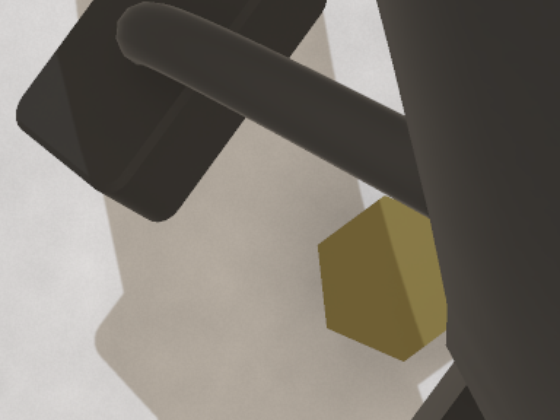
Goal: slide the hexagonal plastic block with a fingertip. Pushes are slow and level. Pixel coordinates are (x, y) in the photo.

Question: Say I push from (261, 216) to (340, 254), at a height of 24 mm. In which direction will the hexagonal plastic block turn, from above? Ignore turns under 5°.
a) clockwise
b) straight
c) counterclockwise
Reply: b
